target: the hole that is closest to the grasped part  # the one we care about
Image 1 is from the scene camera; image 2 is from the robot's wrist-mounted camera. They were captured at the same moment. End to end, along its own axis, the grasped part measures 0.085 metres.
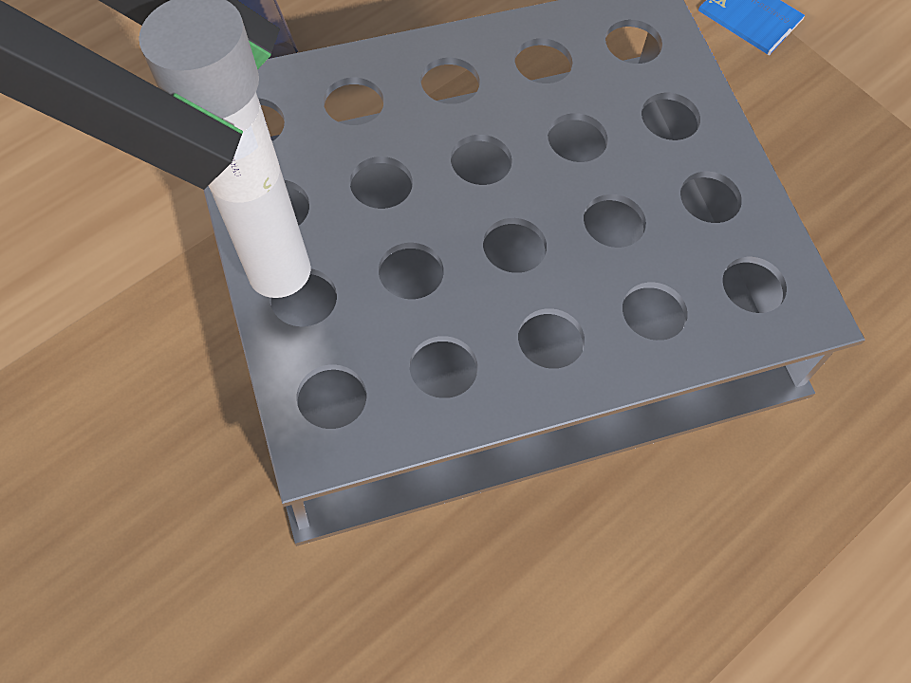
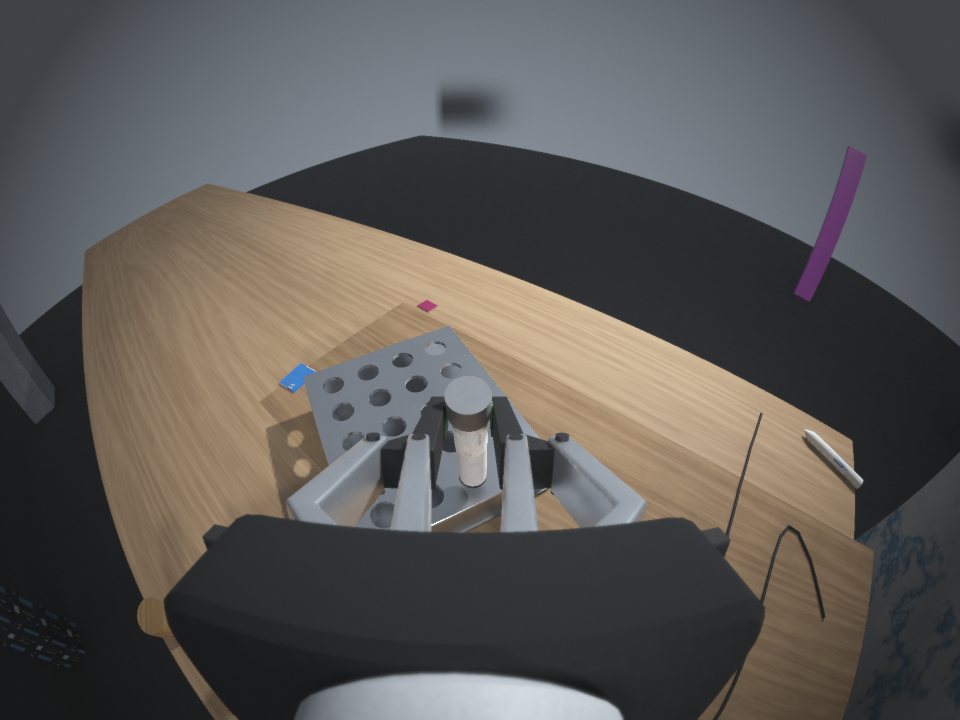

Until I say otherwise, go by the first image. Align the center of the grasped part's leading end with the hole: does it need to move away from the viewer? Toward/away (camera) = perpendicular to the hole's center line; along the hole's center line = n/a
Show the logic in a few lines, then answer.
The first image: leading end at x=280, y=272, hole at x=303, y=296
The second image: leading end at x=473, y=474, hole at x=472, y=475
Let g be the gap along the axis, d the offset away from the first image's camera, and s the offset to the right in the first image
s ≈ -4.9 mm
In the first image it looks 7.1 mm out along the axis: 0.48 g + 0.88 d + 0.02 s = 7.1
In the second image it looks 0.9 mm out along the axis: 0.48 g - 0.36 d + 0.8 s = 0.9
Solving: g = 11.5 mm, d = 1.9 mm
=> No
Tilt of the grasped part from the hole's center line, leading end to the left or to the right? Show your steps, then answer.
Leading end at x=280, y=272
50 mm back along its center line: x=234, y=149
If it were straight, that would be at x=257, y=158
The difference has a component of 20.9 px to the left
At about 4.65 px/mm, that's 20.9 / 4.65 = 4.5 mm
Its back end leans asin(4.5 / 50) = 5° that way, so its leading end points to the right
=> Right
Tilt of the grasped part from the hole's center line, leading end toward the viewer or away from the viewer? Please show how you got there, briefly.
If it were straight, the grasped part would be seen about 30° from end-on
It's seen about 35° from end-on
Its back end leans 35 - 30 = 5° away from the viewer, so its leading end points toward the viewer
=> Toward
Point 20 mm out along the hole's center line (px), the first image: x=297, y=259
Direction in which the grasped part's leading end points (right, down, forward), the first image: [0.05, 0.48, 0.88]
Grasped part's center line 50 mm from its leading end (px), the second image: x=470, y=435
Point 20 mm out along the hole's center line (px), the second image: x=472, y=459
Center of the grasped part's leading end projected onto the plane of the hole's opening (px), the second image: x=473, y=483
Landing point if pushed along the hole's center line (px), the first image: x=284, y=293
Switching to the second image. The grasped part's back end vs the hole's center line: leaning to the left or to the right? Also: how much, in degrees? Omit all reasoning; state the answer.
Left, 1 degree
